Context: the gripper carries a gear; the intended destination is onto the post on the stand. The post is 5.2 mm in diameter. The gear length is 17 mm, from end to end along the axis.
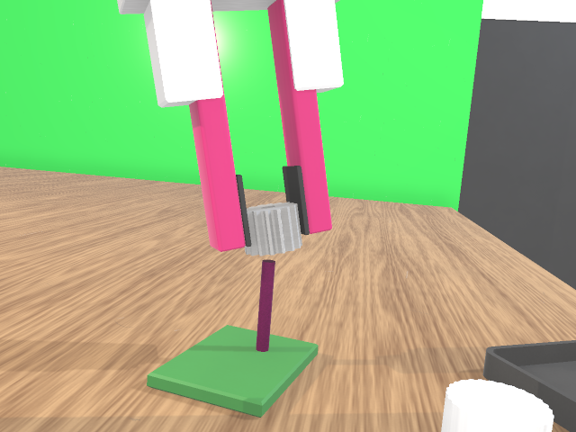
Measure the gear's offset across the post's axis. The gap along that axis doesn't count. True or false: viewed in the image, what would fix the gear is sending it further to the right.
False

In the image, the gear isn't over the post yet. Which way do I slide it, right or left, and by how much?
Left, 1.6 mm

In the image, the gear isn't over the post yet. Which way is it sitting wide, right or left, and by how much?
Right, 1.6 mm

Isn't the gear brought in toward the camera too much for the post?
No

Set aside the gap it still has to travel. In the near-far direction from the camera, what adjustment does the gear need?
Move it nearer the camera.

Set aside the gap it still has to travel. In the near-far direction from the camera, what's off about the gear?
It's too far from the camera.

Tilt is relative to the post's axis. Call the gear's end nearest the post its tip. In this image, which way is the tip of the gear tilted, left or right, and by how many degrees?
Right, 12 degrees

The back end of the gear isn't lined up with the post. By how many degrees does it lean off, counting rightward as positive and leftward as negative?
-12°

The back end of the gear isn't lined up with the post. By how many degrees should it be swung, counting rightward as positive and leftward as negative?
+12°
